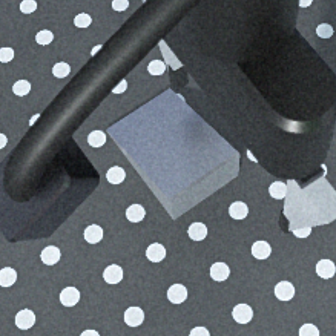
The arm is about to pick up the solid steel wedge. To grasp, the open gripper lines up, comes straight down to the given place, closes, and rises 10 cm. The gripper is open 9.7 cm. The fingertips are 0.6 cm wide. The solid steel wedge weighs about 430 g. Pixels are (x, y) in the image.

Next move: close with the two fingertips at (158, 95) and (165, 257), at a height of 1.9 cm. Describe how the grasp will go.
It slips out of the fingers as they lift.
